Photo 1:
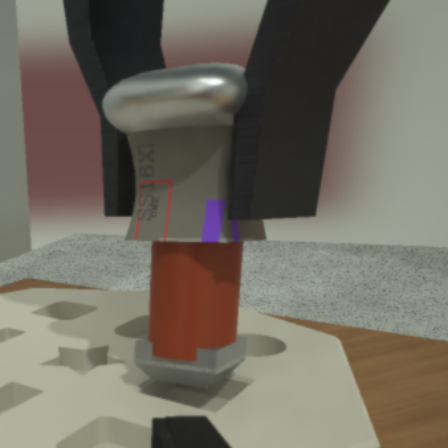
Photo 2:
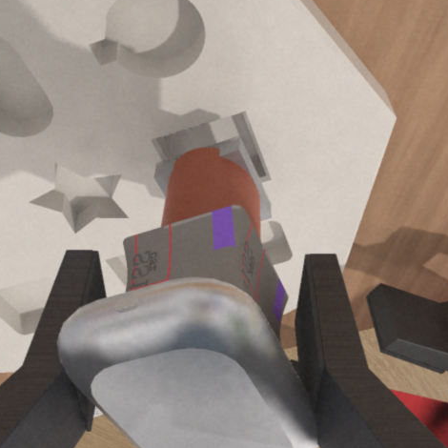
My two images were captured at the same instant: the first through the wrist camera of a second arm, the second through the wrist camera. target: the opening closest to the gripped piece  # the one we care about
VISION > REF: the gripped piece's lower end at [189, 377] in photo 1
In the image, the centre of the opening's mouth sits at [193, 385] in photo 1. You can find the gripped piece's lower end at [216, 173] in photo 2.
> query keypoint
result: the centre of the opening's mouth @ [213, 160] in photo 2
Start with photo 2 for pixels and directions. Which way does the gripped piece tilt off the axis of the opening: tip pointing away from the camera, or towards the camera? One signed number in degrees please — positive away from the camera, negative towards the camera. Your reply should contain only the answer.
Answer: 7.2
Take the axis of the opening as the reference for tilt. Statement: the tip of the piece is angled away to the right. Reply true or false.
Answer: true
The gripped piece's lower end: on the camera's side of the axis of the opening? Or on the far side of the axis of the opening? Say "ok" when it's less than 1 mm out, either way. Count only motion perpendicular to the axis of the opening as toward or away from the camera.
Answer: Far side
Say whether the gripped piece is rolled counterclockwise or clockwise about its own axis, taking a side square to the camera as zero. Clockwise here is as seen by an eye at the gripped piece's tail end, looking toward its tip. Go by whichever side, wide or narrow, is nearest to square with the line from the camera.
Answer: Counterclockwise
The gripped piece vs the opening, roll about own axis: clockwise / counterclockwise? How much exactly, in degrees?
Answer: Counterclockwise, 4.1°
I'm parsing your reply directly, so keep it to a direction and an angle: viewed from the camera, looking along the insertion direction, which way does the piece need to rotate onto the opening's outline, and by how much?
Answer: clockwise 4.1°
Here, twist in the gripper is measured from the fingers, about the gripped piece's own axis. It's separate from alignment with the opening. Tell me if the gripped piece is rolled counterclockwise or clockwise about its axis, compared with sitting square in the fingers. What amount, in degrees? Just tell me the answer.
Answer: Counterclockwise, 23.6°
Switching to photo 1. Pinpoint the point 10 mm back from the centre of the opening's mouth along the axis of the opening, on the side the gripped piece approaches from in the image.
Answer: [195, 349]
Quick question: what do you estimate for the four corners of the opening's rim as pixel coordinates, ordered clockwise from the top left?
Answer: [135, 389], [176, 363], [250, 380], [213, 410]
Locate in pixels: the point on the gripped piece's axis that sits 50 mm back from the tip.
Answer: [200, 175]
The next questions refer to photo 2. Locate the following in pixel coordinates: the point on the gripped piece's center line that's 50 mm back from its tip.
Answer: [205, 328]
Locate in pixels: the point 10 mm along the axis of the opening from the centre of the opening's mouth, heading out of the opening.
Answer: [216, 188]
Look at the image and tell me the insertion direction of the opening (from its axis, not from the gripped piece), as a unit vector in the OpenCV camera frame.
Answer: [-0.09, -0.74, 0.67]
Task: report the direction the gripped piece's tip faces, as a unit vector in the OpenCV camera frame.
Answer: [0.01, -0.66, 0.75]
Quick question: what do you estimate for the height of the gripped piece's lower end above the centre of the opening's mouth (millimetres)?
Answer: 3 mm
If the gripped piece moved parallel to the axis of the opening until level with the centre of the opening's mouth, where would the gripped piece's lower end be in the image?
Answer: [215, 166]
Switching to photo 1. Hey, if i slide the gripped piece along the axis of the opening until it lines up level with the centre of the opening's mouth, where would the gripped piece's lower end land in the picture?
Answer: [189, 387]
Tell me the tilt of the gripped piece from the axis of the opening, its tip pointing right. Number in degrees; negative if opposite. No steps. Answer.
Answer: -0.7
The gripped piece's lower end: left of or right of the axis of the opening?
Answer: Left
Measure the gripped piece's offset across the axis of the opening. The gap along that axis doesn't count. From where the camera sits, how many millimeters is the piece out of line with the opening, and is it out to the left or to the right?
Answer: 1 mm, to the left
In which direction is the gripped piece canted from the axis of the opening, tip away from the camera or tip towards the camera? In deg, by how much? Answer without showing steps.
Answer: Towards, 9.0°
